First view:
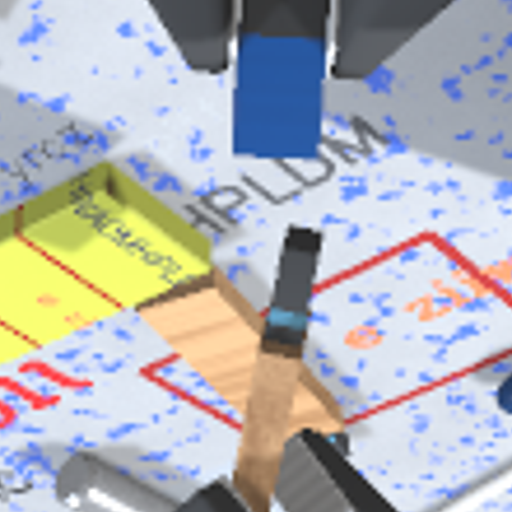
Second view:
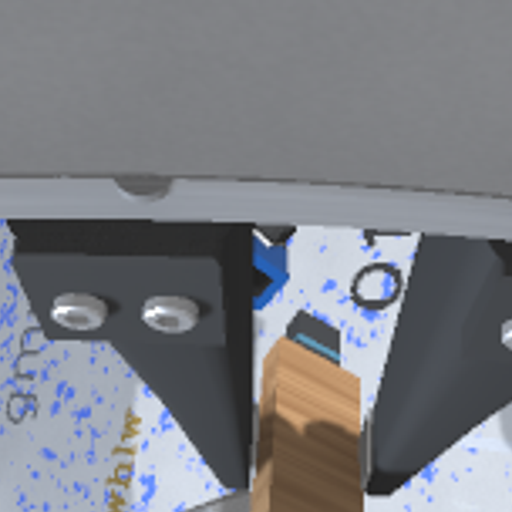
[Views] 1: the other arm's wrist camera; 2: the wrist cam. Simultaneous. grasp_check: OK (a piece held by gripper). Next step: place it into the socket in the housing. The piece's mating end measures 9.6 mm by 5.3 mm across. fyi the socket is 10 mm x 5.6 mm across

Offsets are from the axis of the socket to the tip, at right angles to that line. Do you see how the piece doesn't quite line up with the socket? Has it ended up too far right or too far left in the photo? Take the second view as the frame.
It's ended up too far right.

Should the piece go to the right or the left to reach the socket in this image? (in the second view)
The left

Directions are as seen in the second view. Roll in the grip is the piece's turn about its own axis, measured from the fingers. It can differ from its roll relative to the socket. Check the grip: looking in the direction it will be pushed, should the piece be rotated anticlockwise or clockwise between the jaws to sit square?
It should be rotated anticlockwise between the jaws.

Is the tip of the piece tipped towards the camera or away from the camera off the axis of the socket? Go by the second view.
towards

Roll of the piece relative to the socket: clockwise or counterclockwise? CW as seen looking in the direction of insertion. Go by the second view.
counterclockwise

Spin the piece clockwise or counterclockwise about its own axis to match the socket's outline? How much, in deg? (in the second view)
clockwise, 8°

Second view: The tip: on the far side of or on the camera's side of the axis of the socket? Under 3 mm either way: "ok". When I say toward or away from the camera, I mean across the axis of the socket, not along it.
far side
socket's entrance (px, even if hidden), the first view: [274, 140]
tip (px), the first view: [303, 239]
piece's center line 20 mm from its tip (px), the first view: [278, 365]
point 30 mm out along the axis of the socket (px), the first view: [260, 354]
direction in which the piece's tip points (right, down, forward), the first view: [0.19, -0.93, -0.32]
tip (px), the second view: [313, 327]
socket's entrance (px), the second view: [248, 276]
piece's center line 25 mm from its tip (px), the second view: [310, 401]
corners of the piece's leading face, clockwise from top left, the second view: [300, 308], [338, 329], [325, 346], [287, 326]
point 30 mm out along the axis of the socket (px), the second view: [247, 341]
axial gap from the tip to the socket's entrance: 1.8 cm
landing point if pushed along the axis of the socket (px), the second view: [309, 290]
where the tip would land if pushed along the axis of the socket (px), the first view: [312, 115]

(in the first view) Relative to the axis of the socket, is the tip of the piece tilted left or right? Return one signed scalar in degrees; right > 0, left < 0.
7

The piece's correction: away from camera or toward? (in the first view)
Toward the camera.

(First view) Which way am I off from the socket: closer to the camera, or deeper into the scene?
Deeper into the scene.
